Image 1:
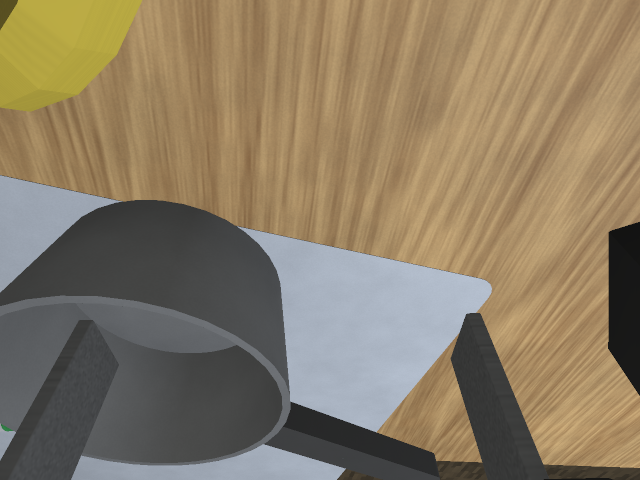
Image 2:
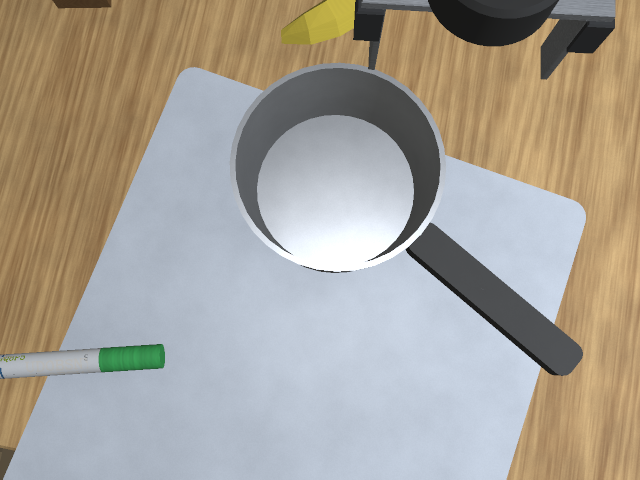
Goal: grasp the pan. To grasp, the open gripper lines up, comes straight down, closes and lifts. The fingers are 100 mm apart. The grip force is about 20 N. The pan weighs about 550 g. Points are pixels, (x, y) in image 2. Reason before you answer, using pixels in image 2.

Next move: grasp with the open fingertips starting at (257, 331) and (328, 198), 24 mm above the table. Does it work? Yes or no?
Way in: clear.
The fingers overlap it by 42 mm from their tips.
Width at the pads: 10 mm
Once gripped, the pads press on it about 5° from head-on.
Weight: about 550 g
Center of mass: (344, 188), 61 mm horizontally from the middle of where it's gripped
The pads can hold that.
Answer: Yes
